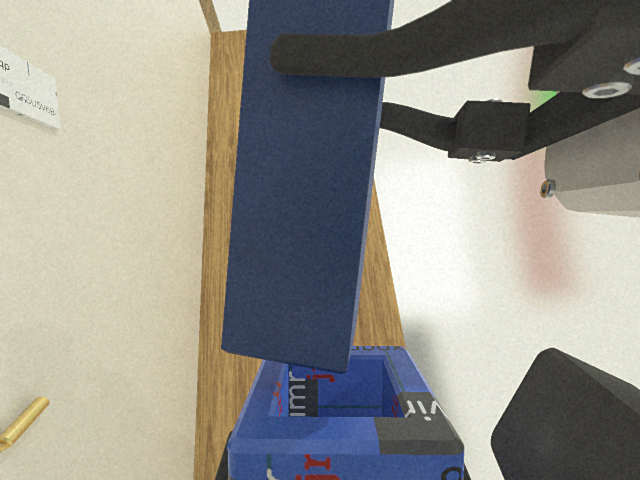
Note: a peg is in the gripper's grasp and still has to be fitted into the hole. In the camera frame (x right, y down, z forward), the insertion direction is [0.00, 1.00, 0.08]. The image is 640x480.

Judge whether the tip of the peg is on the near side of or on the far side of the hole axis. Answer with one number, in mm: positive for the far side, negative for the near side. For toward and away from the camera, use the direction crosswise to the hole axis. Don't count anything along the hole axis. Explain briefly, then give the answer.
Leading end at (297, 341), hole at (336, 380)
Gap along the axis ≈ 10.0 mm
Pushed straight in, it lands at (297, 379)
Its miss has a component of 1.1 px to the far side
Scale that way ≈ 2.01 px/mm
Offset = 1.1 / 2.01 = 0.5 mm
Final answer: 0.5
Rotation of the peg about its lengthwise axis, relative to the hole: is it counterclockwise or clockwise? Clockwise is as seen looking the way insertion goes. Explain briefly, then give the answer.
Across its leading end, its midline runs from (249, 333) to (346, 350)
Matched to the hole, that would run from (247, 336) to (346, 346)
So it's rolled about 9° clockwise
Final answer: Clockwise
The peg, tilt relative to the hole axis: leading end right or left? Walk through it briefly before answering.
Leading end at (297, 341)
50 mm back along its center line: (317, 138)
If it were straight, that would be at (295, 137)
The difference has a component of 22.7 px right
At about 4.21 px/mm, that's 22.7 / 4.21 = 5.4 mm
Its tail end leans asin(5.4 / 50) = 6° that way, so its leading end points left
Final answer: Left
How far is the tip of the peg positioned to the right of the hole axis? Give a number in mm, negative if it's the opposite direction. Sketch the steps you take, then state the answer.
Leading end at (297, 341), hole at (336, 380)
Gap along the axis ≈ 10.0 mm
Pushed straight in, it lands at (297, 379)
Its miss has a component of 39.4 px left
Scale that way ≈ 3.96 px/mm
Offset = 39.4 / 3.96 = 9.9 mm
Final answer: -9.9
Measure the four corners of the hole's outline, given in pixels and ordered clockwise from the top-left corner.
(287, 356), (382, 356), (405, 414), (273, 413)
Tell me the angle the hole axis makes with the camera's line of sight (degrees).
62 degrees
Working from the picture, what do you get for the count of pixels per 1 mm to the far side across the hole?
2.0
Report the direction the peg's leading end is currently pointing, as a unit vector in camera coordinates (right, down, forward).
[-0.10, 0.99, 0.09]
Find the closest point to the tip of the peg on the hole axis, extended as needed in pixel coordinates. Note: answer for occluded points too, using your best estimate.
(336, 341)
